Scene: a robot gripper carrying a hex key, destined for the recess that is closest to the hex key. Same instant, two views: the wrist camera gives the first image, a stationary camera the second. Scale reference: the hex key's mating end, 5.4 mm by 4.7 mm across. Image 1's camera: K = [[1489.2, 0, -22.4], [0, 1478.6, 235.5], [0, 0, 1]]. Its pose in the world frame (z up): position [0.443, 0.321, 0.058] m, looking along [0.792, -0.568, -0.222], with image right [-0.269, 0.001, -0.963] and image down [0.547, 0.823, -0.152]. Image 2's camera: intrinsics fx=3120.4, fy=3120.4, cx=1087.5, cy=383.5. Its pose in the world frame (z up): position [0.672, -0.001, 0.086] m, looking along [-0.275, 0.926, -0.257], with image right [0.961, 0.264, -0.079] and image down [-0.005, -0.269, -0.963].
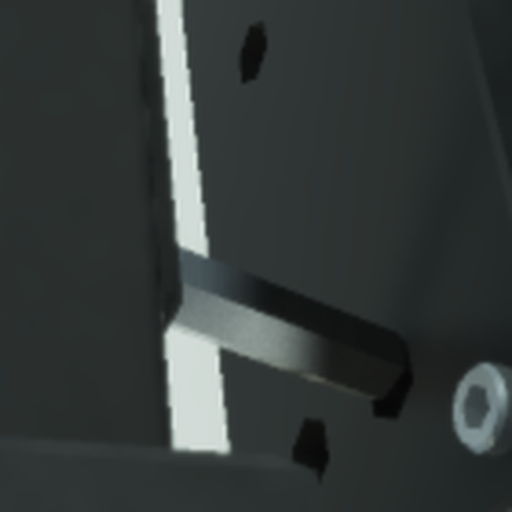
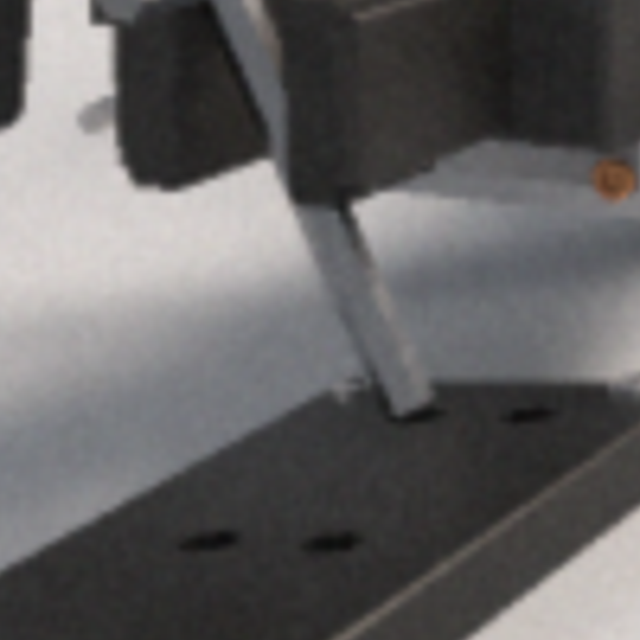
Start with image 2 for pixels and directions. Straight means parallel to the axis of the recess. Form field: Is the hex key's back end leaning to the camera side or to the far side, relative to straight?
The back end leans 9° to the far side.
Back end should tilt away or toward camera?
toward
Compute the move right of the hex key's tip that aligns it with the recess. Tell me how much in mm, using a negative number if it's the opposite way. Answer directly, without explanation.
0.6
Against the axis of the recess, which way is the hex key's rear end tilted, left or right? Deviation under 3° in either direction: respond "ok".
Left
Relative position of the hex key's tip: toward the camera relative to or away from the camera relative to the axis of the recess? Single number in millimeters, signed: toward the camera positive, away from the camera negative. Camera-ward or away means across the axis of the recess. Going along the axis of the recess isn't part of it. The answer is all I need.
0.5
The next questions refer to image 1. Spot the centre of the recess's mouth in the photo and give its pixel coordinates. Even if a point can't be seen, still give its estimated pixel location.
(390, 378)
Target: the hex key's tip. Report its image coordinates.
(379, 366)
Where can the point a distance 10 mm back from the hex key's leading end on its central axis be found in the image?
(269, 323)
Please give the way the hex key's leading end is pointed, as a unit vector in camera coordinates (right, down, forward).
[0.84, 0.31, 0.45]
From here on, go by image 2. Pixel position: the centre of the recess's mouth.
(418, 416)
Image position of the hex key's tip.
(411, 410)
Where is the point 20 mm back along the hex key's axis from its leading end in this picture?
(330, 226)
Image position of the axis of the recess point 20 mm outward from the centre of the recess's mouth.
(391, 222)
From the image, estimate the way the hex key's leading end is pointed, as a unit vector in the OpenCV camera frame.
[0.37, 0.91, 0.17]
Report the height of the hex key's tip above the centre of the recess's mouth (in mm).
0.8 mm
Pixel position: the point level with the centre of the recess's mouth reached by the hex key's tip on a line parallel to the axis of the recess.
(412, 418)
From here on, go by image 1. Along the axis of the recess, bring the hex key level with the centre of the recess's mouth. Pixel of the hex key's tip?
(390, 367)
